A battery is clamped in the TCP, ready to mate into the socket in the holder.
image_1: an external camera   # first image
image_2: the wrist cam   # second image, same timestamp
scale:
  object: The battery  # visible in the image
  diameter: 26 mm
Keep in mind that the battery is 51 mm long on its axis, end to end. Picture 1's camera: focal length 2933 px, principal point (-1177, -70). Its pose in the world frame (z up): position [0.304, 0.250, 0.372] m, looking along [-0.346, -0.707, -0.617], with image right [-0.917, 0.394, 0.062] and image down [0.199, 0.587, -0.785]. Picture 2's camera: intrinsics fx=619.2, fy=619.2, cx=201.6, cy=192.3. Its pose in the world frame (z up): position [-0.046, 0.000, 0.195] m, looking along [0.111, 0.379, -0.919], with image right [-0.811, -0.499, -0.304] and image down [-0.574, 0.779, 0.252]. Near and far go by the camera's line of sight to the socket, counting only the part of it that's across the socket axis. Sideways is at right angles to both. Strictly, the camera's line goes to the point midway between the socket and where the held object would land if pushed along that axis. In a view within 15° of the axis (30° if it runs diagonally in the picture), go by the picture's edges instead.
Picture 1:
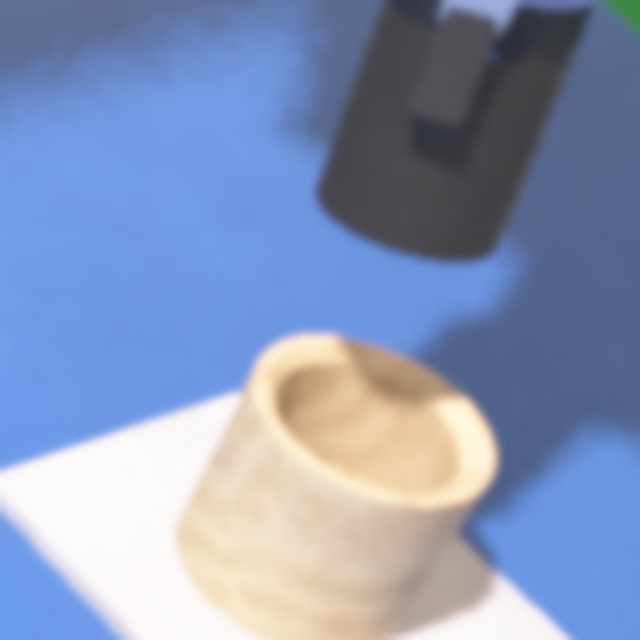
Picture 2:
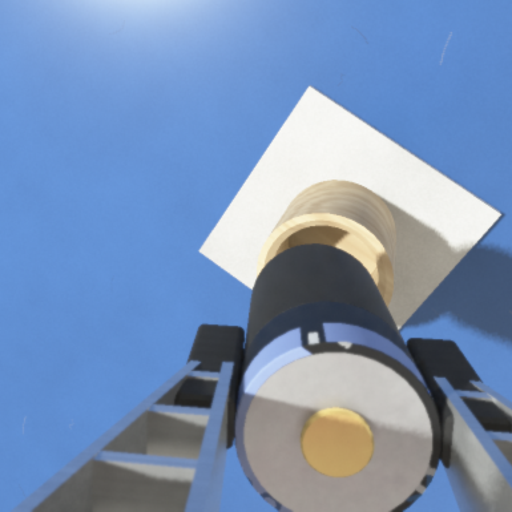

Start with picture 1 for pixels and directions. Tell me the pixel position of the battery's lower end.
(404, 219)

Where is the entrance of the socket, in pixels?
(372, 418)

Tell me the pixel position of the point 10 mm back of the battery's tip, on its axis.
(425, 163)

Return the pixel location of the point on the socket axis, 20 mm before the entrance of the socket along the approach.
(422, 330)

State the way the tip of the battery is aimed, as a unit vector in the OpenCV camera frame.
[-0.09, 0.89, 0.44]

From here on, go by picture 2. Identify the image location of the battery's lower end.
(314, 304)

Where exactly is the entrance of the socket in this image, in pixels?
(323, 278)

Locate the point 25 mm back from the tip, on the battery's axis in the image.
(322, 356)

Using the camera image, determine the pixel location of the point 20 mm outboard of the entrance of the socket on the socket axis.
(312, 310)

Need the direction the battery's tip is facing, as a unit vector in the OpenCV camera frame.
[0.12, -0.17, 0.98]

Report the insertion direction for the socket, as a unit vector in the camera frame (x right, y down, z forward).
[0.30, -0.25, 0.92]

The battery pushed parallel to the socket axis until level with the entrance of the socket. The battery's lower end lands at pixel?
(333, 246)

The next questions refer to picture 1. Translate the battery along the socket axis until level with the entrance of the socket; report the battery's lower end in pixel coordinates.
(315, 383)

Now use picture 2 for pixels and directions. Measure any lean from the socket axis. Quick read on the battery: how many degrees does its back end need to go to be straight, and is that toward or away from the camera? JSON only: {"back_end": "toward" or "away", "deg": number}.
{"back_end": "away", "deg": 8}

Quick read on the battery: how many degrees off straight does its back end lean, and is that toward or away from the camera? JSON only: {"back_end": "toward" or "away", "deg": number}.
{"back_end": "toward", "deg": 8}

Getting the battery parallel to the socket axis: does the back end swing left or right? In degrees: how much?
left, 9°

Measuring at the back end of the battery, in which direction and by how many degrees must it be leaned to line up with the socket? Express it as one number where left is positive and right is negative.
+9°

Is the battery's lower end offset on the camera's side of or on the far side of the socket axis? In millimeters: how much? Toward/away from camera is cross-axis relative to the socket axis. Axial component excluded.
camera's side, 9.6 mm

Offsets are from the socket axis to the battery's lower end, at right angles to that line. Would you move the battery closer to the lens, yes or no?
No
